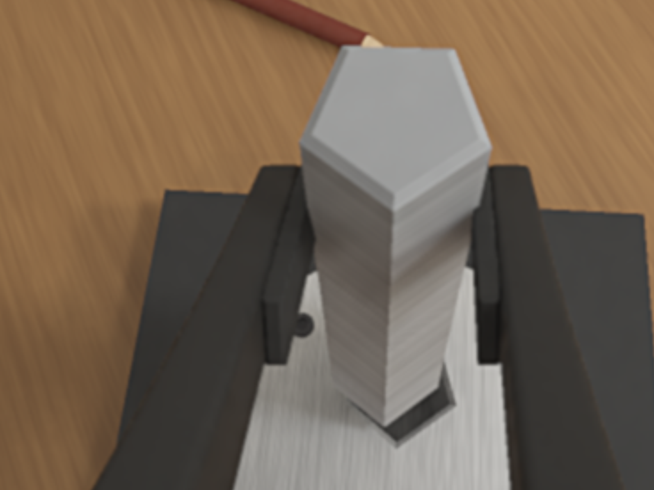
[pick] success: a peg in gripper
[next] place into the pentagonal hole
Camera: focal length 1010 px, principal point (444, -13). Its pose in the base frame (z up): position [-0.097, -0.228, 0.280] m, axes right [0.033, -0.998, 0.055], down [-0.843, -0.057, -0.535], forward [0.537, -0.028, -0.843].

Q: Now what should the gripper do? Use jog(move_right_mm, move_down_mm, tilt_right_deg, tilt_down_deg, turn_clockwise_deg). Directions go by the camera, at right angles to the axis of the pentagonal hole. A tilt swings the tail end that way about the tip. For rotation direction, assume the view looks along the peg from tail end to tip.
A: jog(2.8, 1.3, 0, 2, 2)
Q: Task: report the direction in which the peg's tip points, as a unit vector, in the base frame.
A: [-0.03, 0.00, -1.00]
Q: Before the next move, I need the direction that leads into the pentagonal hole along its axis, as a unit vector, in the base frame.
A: [0.00, 0.00, -1.00]
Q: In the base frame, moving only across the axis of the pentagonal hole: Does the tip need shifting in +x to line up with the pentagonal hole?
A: no
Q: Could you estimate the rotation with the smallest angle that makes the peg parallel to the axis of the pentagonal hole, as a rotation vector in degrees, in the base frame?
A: [0, -2, 0]
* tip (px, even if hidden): (386, 370)
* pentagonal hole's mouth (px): (399, 383)
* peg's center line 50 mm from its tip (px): (389, 289)
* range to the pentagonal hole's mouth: 21.3 cm
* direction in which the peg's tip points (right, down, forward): [-0.06, 0.56, 0.83]
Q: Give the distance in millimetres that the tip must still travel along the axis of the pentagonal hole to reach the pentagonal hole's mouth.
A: Unclear from nearly end-on: probably 0 to 14 mm. A look from the side would settle it.
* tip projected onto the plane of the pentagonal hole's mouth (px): (385, 376)
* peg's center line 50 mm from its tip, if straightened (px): (388, 298)
